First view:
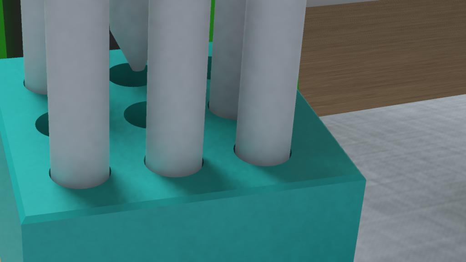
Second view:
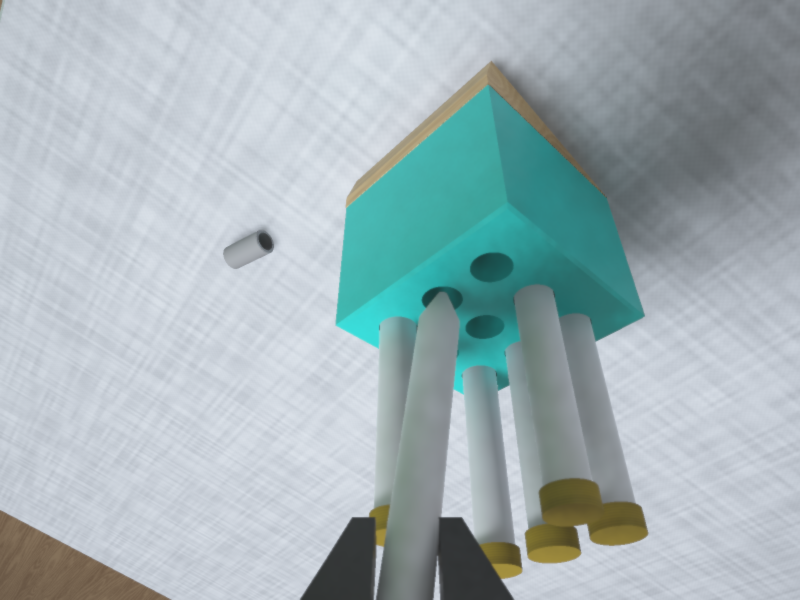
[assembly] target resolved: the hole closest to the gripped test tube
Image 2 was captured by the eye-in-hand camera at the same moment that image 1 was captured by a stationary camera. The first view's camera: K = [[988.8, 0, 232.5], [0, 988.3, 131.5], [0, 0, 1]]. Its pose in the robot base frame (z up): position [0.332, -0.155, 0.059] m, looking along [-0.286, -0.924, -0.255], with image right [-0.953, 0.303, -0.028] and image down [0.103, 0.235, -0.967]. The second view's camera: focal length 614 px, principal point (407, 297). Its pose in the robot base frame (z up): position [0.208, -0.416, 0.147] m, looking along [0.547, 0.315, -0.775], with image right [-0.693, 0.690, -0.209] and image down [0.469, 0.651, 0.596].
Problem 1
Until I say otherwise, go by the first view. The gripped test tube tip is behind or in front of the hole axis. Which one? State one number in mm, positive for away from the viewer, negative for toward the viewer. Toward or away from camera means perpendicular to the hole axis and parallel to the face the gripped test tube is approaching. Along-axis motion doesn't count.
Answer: 2.0
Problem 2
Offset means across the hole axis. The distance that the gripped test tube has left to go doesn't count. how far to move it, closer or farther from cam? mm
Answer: closer, 2.0 mm
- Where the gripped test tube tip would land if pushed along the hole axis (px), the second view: (442, 294)
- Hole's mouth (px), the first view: (132, 74)
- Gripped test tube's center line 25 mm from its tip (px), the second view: (432, 372)
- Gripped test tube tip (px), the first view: (138, 69)
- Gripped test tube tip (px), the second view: (442, 295)
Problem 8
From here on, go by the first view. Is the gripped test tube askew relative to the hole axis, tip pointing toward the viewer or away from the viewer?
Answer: Toward
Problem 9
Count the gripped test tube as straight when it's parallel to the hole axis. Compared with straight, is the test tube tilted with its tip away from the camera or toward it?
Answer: It's tilted with its tip toward the camera.
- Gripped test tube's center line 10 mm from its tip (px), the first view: (134, 24)
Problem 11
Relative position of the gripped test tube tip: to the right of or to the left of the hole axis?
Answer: Right
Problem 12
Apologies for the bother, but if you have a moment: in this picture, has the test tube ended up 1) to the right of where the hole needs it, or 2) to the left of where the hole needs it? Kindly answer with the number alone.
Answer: 1
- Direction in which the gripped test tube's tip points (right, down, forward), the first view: [0.04, 0.90, 0.43]
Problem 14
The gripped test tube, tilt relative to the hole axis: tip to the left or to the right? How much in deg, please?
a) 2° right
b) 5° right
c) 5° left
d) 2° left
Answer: b
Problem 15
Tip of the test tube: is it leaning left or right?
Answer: Right.
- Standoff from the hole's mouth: 0.3 mm
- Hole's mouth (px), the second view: (442, 299)
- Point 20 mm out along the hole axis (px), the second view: (445, 362)
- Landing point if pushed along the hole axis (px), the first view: (138, 70)
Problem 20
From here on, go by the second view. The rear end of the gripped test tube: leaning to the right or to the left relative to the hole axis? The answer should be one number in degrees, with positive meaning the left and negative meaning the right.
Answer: 7
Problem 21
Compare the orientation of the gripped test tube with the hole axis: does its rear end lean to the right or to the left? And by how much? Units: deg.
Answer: 7° left
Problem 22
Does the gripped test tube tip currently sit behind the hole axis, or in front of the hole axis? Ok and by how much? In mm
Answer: 2.3 mm in front
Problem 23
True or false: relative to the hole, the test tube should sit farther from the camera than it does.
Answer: True
